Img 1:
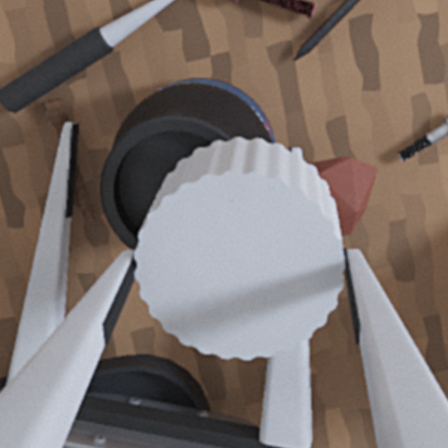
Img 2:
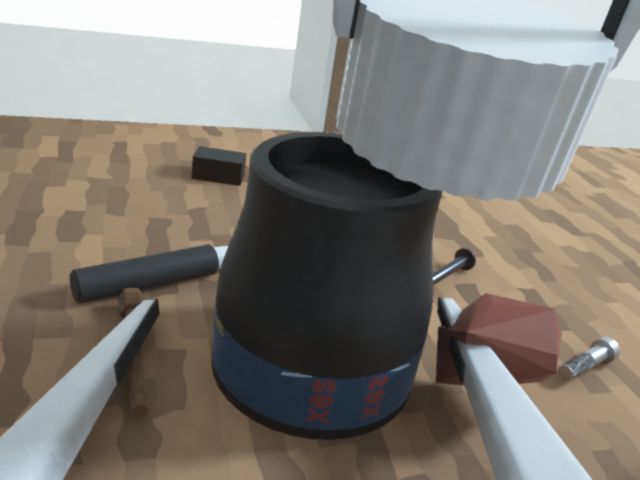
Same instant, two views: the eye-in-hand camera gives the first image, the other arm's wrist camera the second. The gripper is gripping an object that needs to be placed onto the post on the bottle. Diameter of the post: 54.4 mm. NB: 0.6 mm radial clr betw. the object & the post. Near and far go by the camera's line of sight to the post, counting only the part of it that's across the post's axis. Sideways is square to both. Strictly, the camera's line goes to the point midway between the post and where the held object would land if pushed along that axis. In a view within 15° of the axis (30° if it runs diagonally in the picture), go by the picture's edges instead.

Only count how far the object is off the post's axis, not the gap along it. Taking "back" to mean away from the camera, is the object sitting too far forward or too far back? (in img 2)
too far forward
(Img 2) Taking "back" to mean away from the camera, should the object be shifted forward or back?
back
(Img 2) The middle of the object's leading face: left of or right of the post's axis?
right
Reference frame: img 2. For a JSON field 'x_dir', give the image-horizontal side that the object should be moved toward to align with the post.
left
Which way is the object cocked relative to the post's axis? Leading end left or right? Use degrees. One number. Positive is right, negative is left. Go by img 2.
-2
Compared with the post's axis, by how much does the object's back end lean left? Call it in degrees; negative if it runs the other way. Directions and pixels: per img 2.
-2
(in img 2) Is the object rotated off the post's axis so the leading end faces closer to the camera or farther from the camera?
farther
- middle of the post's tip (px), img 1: (177, 194)
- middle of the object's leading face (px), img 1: (245, 225)
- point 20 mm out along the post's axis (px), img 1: (167, 210)
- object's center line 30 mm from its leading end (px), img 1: (239, 268)
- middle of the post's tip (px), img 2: (347, 164)
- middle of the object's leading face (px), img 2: (449, 138)
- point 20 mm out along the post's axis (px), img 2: (360, 94)
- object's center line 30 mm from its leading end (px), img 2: (483, 23)
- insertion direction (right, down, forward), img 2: [-0.14, 0.87, 0.47]
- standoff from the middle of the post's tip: 13.2 mm
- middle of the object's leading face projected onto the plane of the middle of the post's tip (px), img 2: (437, 184)
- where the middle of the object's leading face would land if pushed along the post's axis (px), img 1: (247, 214)
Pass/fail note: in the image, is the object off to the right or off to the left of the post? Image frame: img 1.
Off to the right
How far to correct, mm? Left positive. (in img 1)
25.3 mm
